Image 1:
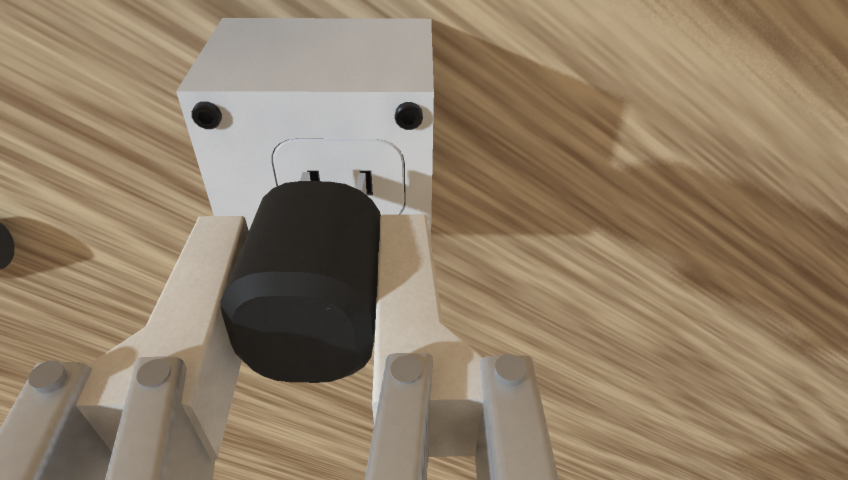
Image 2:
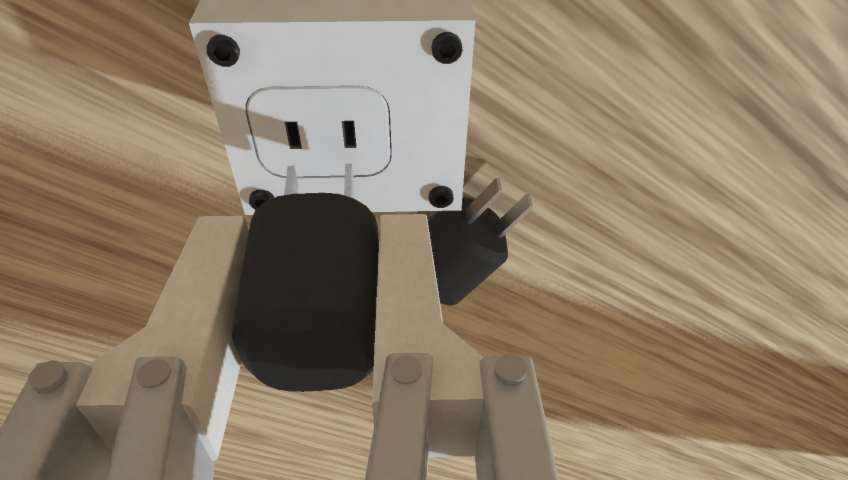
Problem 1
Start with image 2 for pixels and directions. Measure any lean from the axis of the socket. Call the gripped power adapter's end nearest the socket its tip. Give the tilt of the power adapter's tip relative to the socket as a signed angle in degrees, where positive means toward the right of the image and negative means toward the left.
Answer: -2.2°
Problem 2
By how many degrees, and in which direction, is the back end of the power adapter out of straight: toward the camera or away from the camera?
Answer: 2.8°, away from the camera
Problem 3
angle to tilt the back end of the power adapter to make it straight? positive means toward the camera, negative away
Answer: +2.8°
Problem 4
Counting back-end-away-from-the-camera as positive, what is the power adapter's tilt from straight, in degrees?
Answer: 2.8 degrees
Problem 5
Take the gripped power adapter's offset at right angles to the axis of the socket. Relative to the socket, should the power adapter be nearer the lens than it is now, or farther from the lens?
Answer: Nearer
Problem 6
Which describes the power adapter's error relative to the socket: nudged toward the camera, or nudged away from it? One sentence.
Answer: It's nudged away from the camera.
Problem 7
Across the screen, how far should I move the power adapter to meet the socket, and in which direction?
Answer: 1 mm to the left
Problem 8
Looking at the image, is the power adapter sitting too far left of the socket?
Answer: No
